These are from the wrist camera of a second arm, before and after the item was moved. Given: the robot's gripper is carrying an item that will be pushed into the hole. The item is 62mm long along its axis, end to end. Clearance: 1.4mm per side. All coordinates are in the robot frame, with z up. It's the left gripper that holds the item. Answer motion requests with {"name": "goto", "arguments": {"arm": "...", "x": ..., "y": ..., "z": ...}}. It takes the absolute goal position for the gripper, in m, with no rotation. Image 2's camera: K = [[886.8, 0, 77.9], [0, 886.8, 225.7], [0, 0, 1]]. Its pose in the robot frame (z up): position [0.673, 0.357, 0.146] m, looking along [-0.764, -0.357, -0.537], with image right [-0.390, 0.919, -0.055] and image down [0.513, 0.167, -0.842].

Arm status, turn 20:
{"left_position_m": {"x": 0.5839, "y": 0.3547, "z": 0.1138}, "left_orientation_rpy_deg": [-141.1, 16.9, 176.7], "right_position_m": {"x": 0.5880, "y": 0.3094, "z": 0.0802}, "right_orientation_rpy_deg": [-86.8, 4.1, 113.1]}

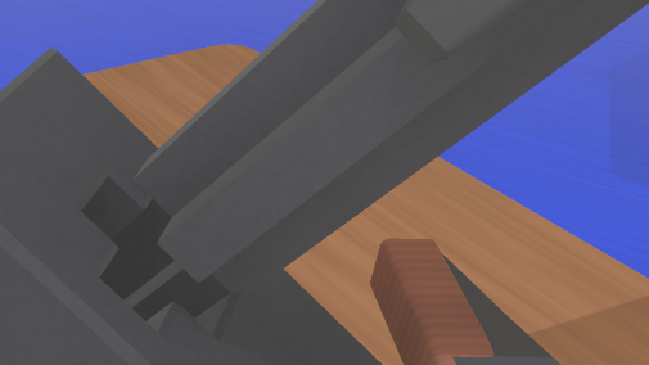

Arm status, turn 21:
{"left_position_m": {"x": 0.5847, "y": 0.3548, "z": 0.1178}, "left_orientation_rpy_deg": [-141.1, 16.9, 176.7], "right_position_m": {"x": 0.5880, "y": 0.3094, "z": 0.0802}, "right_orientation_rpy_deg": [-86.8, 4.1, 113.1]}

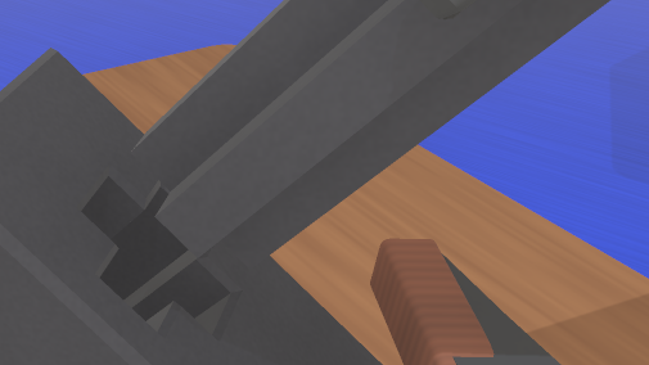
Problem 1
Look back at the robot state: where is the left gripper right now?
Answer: {"x": 0.5847, "y": 0.3548, "z": 0.1178}
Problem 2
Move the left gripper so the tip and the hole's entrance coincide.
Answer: {"name": "goto", "arguments": {"arm": "left", "x": 0.5848, "y": 0.3506, "z": 0.1097}}
